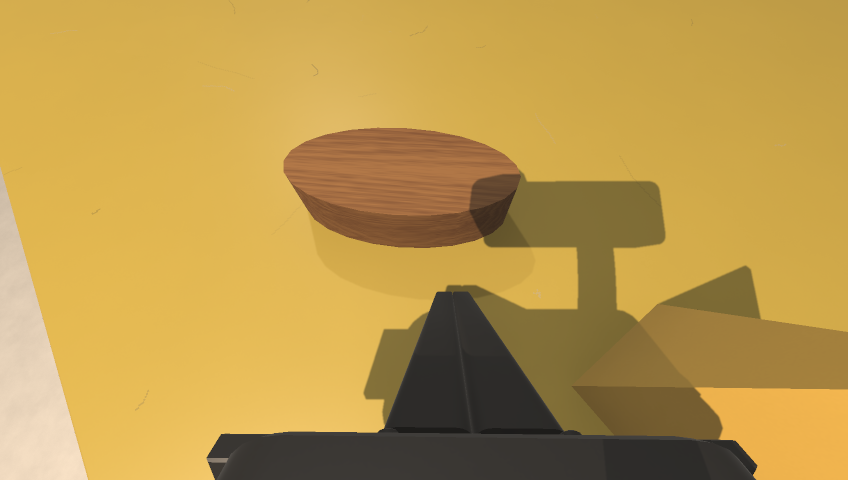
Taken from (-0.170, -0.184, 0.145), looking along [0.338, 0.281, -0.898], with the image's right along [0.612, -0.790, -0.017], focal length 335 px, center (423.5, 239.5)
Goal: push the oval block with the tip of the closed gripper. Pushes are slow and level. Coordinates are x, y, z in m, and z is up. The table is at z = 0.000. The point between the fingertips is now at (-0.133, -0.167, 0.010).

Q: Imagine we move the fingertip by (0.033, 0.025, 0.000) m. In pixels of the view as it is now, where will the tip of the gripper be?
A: (450, 210)

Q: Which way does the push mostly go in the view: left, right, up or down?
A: up

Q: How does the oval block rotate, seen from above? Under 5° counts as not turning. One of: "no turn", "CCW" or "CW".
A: CCW

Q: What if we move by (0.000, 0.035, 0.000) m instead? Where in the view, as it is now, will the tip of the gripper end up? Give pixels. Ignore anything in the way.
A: (387, 249)

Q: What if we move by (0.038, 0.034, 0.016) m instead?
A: (442, 171)
